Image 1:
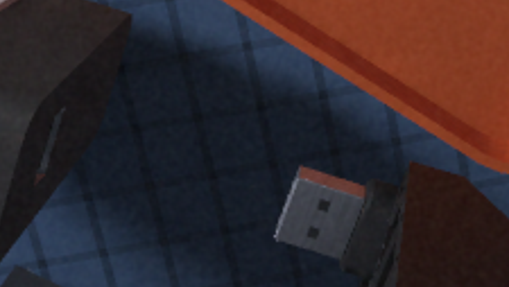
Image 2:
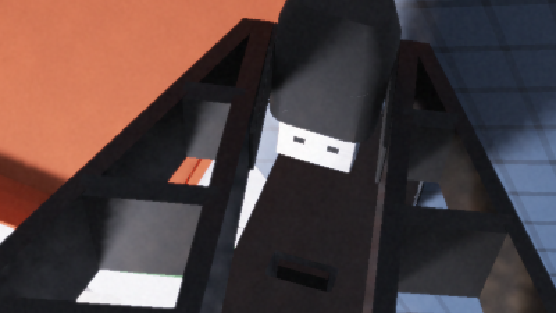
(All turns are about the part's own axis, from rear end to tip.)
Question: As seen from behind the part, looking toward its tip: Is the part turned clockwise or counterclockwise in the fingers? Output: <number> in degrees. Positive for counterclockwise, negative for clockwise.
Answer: -11

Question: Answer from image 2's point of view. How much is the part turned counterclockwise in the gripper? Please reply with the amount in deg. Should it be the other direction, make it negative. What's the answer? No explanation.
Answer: -11

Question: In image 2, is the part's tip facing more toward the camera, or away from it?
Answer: away

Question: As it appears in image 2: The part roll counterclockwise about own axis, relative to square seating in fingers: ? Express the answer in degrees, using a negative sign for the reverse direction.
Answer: -11

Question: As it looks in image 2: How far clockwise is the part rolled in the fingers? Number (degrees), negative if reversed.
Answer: 11
